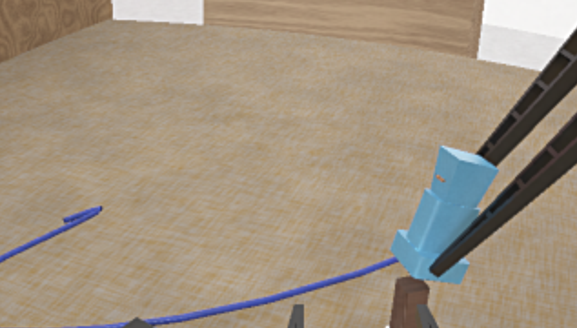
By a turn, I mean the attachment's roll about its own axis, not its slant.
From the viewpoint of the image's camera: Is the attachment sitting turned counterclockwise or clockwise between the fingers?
counterclockwise
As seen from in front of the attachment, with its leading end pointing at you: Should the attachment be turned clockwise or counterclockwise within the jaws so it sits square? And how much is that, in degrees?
counterclockwise, 10.8 degrees
